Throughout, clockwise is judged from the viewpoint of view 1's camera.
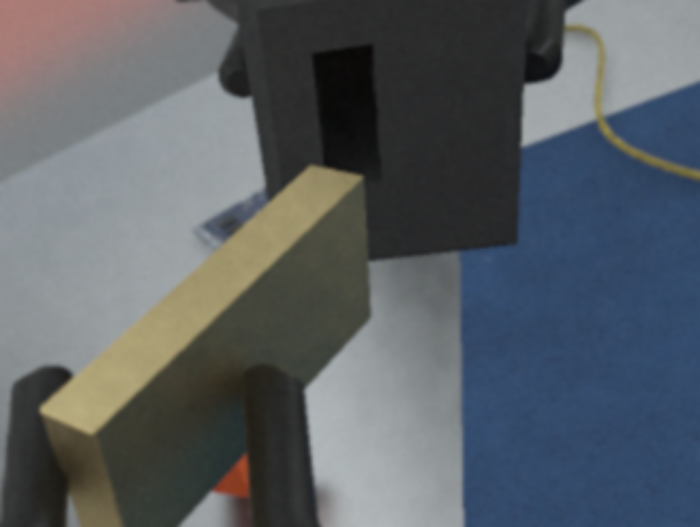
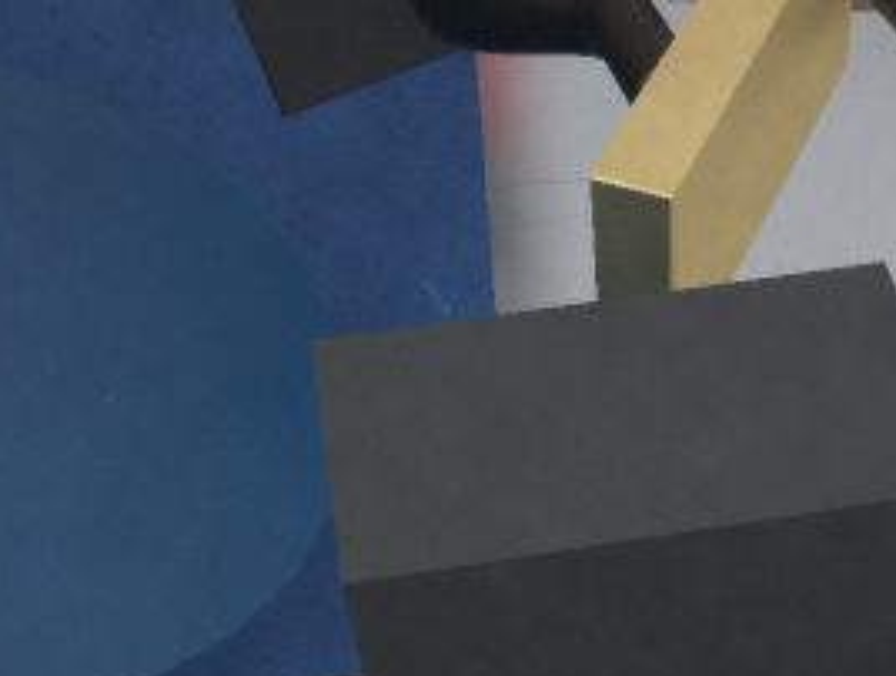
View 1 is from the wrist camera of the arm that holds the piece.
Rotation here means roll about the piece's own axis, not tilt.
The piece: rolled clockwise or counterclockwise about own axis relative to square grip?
Counterclockwise
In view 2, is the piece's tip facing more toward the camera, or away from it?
Toward
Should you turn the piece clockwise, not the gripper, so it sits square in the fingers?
Yes
